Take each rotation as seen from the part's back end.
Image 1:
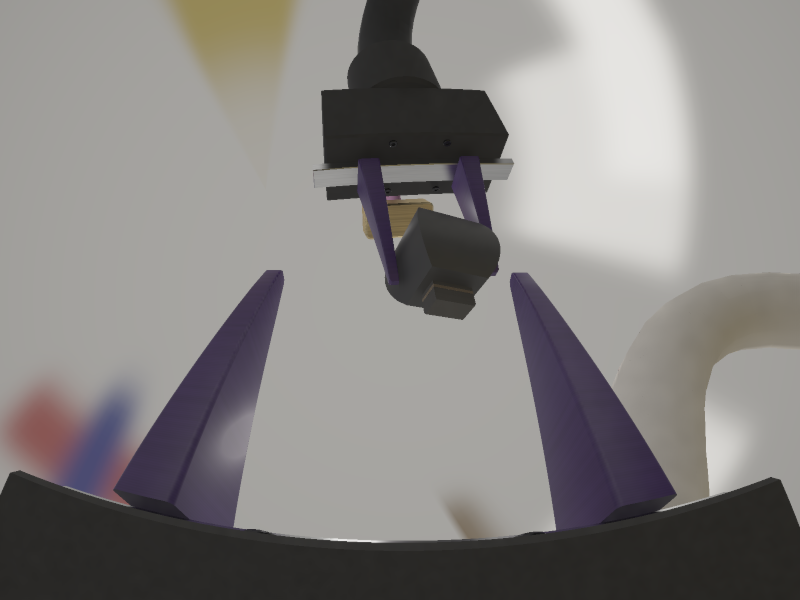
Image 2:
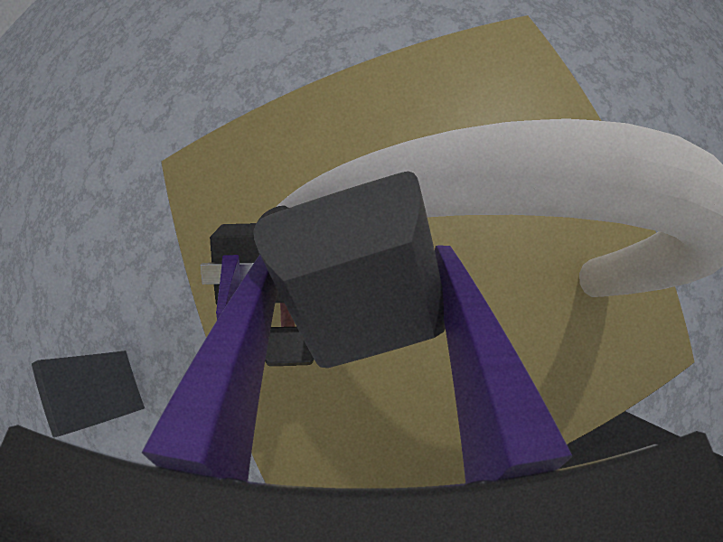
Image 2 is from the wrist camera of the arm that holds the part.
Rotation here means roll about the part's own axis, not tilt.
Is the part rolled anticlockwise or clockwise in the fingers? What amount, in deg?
17° anticlockwise

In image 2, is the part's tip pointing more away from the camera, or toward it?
Away
